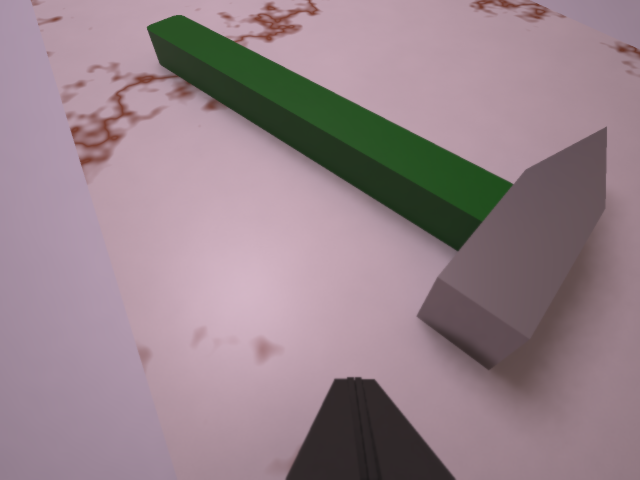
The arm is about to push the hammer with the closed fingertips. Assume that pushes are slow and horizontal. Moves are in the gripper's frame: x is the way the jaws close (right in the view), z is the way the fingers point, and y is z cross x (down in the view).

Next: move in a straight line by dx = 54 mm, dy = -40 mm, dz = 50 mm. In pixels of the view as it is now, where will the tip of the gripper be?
(485, 222)

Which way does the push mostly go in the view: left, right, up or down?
up

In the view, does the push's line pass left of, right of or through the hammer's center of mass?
Through it

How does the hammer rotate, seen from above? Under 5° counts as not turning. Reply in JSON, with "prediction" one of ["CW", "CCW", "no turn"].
{"prediction": "no turn"}

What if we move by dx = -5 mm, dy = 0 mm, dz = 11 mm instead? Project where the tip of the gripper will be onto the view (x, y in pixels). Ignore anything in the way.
(334, 370)

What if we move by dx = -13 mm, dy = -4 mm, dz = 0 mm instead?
(309, 382)
